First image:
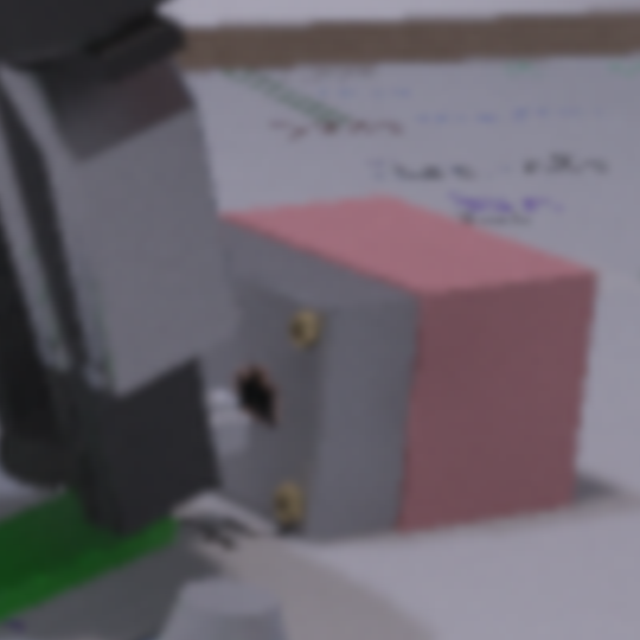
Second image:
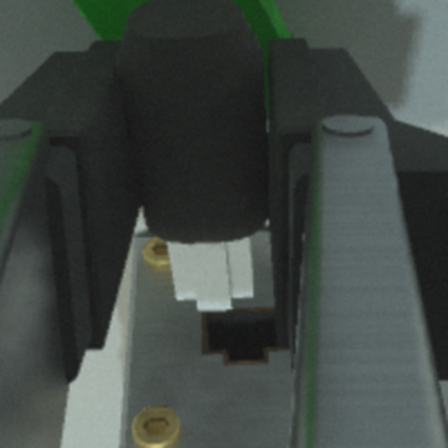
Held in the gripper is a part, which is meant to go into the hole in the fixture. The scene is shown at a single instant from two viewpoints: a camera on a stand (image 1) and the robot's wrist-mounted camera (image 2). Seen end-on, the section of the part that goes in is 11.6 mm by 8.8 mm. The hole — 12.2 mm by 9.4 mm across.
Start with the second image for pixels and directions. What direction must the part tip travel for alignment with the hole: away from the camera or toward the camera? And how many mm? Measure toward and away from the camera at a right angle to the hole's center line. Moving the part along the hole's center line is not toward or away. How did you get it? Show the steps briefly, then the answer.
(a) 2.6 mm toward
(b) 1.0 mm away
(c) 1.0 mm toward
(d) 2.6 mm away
The second image: tip at (215, 282), hole at (244, 330)
The first image: tip at (227, 422), hole at (255, 398)
Let g be the gap along the axis, d the offset away from the second image's camera, and s the offset to the right in the second image
s ≈ -4.1 mm
In the second image it looks 7.3 mm out along the axis: 0.59 g + 0.81 d + 0.02 s = 7.3
In the first image it looks 3.8 mm across the axis (down is positive): 0.94 d - 0.34 s = 3.8
Solving: g = 9.0 mm, d = 2.6 mm
=> a

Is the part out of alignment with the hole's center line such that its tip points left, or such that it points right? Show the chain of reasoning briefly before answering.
Tip at (215, 282)
30 mm back along its center line: (197, 133)
If it were straight, that would be at (204, 134)
The difference has a component of 6.5 px left
At about 7.69 px/mm, that's 6.5 / 7.69 = 0.8 mm
Its rear end leans asin(0.8 / 30) = 2° that way, so its tip points right
=> Right

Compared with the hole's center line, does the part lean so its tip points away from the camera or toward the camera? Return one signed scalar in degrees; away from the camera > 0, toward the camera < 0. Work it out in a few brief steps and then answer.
If it were straight, the part would be seen about 39° from end-on
It's seen about 40° from end-on
Its rear end leans 40 - 39 = 1° away from the camera, so its tip points toward the camera
=> -1

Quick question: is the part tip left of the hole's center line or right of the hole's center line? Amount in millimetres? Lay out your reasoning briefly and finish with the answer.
Tip at (215, 282), hole at (244, 330)
Gap along the axis ≈ 9.1 mm
Pushed straight in, it lands at (218, 318)
Its miss has a component of 25.5 px left
Scale that way ≈ 6.25 px/mm
Offset = 25.5 / 6.25 = 4.1 mm
=> 4.1 mm left

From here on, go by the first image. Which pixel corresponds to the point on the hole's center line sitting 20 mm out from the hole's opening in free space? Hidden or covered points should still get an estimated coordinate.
(167, 410)

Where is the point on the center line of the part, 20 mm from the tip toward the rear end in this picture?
(140, 437)

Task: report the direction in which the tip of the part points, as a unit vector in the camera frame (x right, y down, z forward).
[0.90, -0.13, 0.42]

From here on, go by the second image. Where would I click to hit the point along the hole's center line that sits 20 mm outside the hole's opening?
(241, 245)

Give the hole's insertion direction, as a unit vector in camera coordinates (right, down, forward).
[0.03, 0.74, 0.67]

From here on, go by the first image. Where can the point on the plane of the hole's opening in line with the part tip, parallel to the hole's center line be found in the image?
(268, 417)

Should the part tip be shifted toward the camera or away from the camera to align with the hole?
Away
